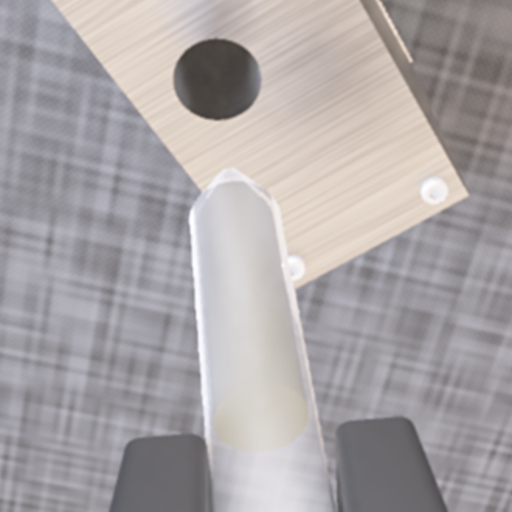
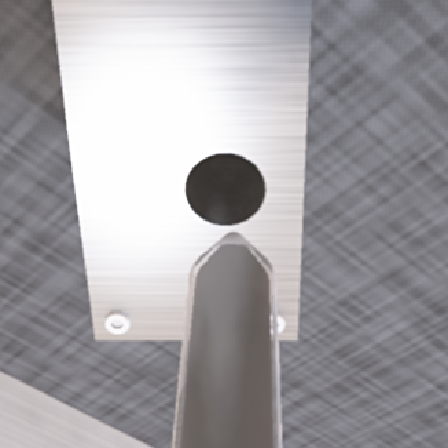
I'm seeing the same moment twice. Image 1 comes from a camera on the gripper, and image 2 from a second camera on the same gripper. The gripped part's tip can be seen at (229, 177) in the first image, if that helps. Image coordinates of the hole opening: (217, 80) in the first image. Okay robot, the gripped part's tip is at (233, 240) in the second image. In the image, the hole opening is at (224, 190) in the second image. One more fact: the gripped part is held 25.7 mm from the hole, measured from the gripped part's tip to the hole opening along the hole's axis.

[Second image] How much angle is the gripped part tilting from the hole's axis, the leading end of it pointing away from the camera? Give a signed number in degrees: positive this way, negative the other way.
0

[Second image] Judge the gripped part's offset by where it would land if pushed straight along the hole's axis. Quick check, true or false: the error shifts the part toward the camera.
True

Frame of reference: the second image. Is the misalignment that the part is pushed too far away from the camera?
No

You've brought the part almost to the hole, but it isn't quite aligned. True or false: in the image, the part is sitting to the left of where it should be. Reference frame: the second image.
False
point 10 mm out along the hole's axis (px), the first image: (220, 106)
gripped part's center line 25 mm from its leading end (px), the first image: (241, 264)
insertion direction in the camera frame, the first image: [-0.16, -0.65, 0.74]
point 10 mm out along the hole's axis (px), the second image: (223, 216)
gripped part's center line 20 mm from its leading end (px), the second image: (231, 308)
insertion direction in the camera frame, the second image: [0.04, -0.63, 0.78]
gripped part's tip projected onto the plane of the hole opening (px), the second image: (235, 170)
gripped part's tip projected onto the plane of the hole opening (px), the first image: (220, 104)
